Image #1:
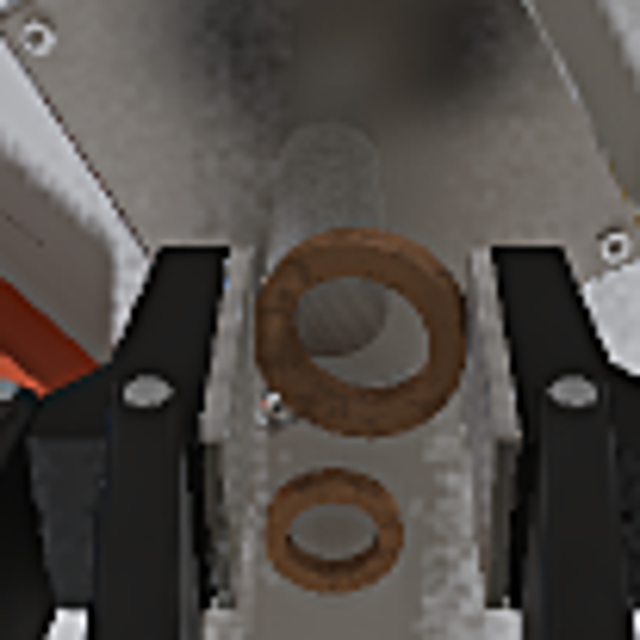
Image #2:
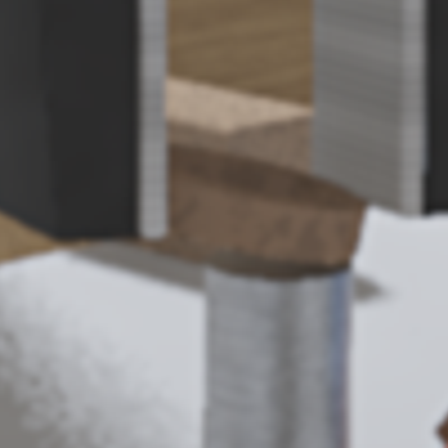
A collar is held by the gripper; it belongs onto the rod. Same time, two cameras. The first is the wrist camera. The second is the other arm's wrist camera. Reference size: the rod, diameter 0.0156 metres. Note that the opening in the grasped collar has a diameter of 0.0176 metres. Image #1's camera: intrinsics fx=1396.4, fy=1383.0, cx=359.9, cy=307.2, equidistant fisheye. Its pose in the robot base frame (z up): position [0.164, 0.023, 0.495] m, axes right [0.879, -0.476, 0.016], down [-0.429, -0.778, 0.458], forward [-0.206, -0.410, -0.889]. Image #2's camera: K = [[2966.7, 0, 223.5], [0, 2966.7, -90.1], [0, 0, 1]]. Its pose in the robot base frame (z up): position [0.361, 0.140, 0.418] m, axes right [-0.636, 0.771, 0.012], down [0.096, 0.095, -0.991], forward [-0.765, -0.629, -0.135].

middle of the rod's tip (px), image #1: [326, 304]
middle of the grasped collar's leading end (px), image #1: [365, 324]
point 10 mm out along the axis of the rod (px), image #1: [326, 342]
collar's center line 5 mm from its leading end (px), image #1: [357, 342]
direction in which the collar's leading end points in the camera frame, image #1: [0.20, -0.43, 0.88]
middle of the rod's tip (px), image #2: [279, 262]
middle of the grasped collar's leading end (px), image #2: [234, 227]
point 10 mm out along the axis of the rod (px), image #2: [280, 168]
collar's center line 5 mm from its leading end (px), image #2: [245, 180]
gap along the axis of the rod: 3.9 mm
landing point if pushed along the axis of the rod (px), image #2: [233, 264]
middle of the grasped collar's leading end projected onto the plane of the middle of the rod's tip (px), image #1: [364, 309]
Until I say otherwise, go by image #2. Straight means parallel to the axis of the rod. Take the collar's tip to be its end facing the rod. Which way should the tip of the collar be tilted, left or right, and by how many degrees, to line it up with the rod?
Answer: Right, 12 degrees
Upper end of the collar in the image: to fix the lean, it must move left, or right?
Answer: left
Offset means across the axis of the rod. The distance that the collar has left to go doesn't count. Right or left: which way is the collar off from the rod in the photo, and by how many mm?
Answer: Left, 4.7 mm
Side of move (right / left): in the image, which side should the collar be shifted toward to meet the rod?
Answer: Right
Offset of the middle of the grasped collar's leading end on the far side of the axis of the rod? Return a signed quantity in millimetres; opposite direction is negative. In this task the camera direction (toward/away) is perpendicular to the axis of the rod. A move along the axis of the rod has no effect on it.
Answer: -1.1
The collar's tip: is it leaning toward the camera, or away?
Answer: toward
